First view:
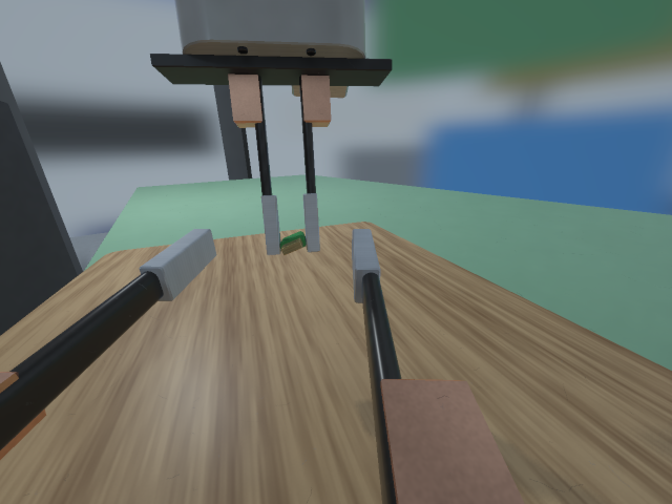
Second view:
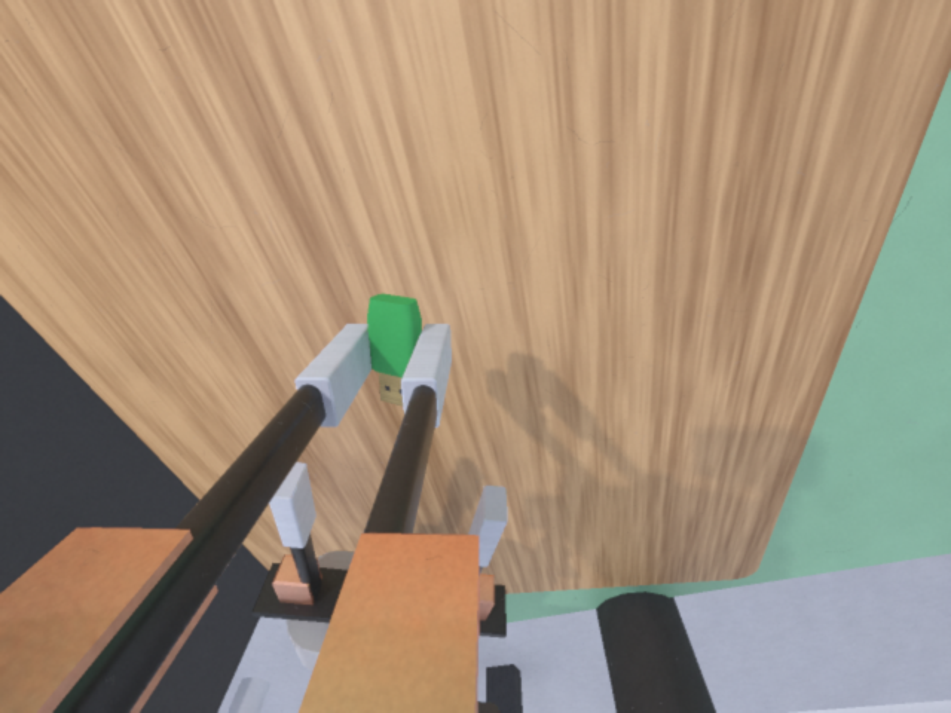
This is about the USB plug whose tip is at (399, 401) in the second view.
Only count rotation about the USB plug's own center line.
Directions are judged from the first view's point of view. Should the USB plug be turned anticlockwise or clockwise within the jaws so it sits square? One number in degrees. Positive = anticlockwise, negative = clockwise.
-20

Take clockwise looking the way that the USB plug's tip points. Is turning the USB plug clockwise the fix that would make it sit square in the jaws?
no

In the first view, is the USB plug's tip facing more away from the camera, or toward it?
toward

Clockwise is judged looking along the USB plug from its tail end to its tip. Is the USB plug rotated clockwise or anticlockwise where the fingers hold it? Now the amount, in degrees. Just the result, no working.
20° clockwise
